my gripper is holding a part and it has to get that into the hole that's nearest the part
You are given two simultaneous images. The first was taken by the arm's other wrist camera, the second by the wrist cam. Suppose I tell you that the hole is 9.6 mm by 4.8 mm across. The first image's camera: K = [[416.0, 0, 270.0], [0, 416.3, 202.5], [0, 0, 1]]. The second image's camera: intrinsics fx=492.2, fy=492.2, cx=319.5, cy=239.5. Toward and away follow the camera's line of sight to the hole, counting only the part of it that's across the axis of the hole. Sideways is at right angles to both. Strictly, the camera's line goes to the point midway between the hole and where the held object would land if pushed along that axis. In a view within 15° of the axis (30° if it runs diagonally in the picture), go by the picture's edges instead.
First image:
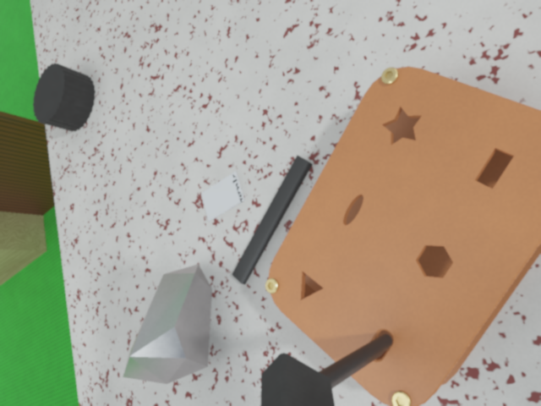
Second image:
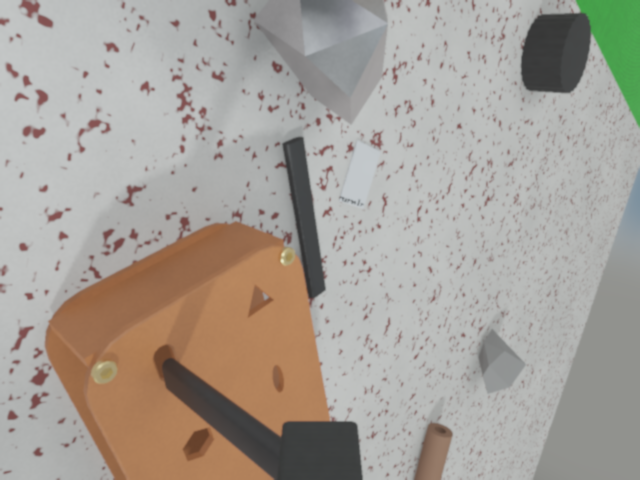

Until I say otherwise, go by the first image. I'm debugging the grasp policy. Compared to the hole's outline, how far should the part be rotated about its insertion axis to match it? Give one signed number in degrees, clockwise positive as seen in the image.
-11.2°

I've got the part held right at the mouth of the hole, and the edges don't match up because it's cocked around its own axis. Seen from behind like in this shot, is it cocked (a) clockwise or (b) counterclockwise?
a

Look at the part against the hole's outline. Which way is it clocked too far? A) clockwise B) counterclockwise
A

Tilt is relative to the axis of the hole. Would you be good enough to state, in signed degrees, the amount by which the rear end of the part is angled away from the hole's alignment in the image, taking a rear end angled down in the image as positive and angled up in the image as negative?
+4.2°

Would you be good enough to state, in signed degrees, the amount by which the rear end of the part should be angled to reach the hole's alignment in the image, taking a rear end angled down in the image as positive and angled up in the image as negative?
-4.2°

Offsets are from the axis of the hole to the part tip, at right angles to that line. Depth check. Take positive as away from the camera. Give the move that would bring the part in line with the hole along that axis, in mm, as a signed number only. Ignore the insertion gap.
+2

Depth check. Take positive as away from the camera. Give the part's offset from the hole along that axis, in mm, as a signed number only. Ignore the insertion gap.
-2

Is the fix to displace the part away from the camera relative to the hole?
Yes

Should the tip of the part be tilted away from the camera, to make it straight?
Yes

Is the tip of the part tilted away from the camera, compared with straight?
No

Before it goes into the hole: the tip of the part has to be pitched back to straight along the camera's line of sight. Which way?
Away from the lens
